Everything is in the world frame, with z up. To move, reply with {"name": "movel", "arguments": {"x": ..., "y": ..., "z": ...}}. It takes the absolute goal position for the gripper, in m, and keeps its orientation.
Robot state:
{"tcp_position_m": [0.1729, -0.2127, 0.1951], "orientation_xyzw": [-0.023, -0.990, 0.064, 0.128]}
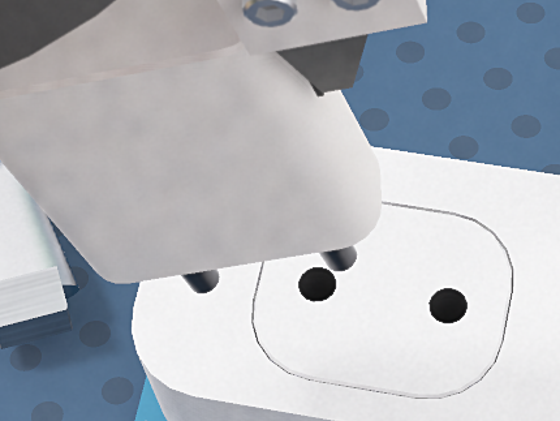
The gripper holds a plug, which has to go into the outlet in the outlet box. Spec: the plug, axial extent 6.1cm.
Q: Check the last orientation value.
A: [-0.023, -0.990, 0.064, 0.128]

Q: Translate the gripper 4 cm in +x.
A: {"name": "movel", "arguments": {"x": 0.2129, "y": -0.2127, "z": 0.1951}}
